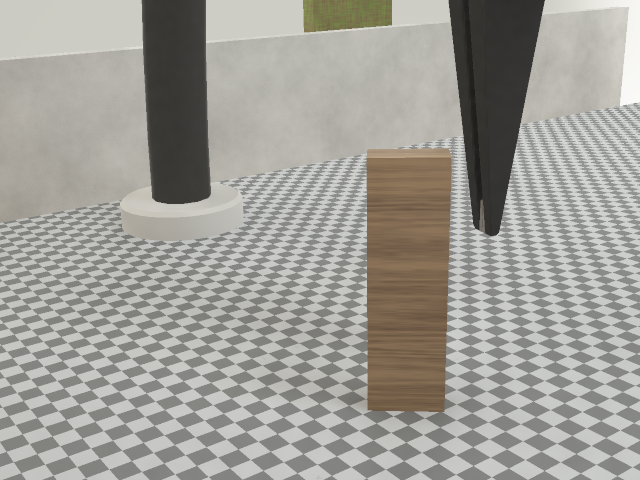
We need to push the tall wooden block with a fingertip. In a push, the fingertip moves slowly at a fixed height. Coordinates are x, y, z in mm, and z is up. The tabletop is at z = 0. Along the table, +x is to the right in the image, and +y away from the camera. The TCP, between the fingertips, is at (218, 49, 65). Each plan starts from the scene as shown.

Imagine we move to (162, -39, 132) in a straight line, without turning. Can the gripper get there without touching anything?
No.

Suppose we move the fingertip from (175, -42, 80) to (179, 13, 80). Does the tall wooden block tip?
Yes

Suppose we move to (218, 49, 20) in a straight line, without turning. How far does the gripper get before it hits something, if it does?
All the way
